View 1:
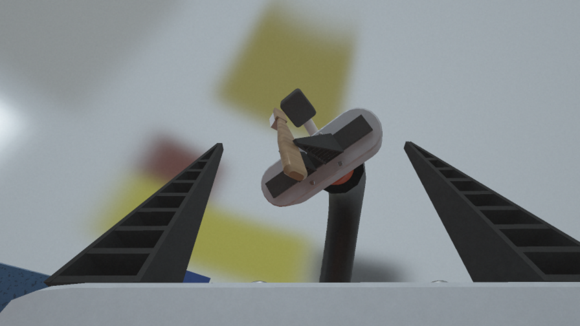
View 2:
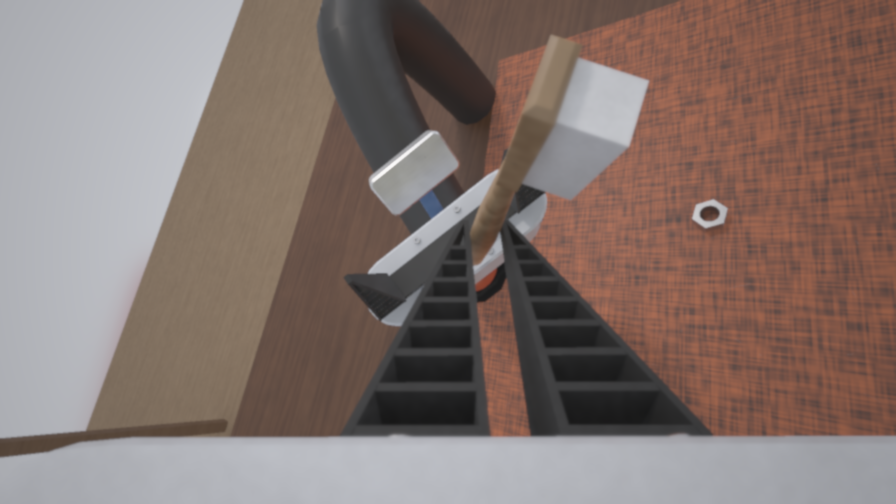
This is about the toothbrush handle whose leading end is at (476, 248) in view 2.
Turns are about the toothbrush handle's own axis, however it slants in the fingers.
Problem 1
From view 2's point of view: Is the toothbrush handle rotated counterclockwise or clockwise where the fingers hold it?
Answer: Clockwise

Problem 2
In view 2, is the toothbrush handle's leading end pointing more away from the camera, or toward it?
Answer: Away
